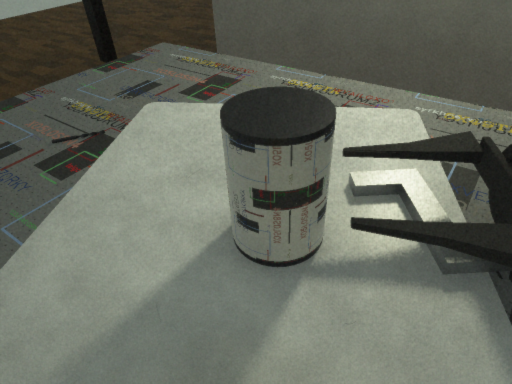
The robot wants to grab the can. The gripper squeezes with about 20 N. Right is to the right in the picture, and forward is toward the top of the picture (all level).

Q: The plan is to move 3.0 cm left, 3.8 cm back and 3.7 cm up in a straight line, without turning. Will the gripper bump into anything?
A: Yes
